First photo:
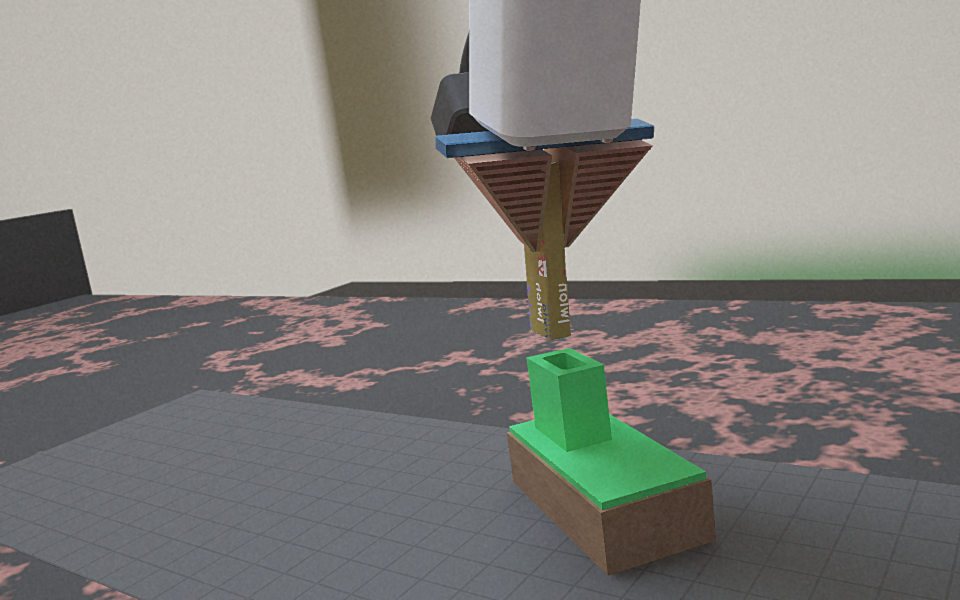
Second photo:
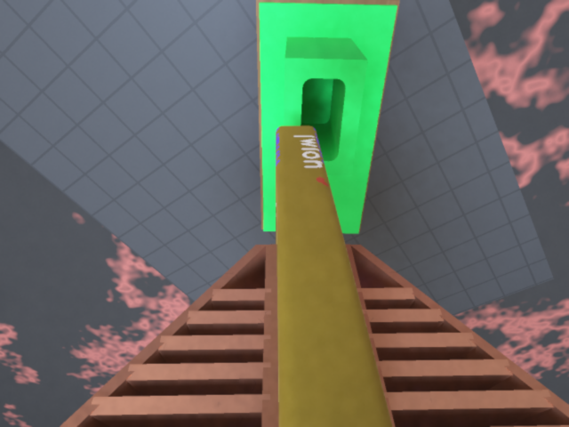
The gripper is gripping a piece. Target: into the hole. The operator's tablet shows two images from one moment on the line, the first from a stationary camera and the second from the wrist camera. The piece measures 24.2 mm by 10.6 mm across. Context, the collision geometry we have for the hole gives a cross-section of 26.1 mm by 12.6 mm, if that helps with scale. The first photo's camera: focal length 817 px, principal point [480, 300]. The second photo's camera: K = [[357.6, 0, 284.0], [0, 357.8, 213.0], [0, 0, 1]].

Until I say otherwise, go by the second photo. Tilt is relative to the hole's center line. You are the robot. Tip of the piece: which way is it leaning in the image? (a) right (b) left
b
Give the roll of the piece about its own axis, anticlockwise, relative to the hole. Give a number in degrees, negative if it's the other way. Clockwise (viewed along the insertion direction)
0
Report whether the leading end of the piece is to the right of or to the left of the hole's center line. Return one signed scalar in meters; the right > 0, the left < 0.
-0.0088
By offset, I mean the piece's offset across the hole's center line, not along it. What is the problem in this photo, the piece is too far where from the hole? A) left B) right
A
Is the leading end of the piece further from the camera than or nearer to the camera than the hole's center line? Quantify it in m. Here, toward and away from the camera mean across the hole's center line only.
0.0057 m further
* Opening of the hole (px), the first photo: [563, 361]
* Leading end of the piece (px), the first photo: [550, 333]
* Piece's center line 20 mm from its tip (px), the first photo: [547, 290]
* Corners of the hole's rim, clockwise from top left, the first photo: [540, 357], [564, 352], [588, 364], [563, 370]
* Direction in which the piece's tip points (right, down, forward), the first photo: [0.09, 0.98, 0.19]
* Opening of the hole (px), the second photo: [321, 122]
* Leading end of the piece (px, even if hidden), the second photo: [294, 166]
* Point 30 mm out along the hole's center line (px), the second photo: [329, 167]
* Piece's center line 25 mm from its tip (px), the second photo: [299, 218]
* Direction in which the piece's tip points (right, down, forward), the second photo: [-0.03, -0.57, 0.82]
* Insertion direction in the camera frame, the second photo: [0.02, -0.57, 0.82]
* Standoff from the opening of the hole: 0.0167 m
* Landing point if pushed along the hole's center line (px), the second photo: [294, 142]
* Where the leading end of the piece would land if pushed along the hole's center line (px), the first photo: [554, 368]
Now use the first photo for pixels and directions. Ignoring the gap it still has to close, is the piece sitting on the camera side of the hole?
Yes
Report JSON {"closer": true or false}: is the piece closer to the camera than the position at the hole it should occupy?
{"closer": true}
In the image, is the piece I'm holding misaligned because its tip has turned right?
No
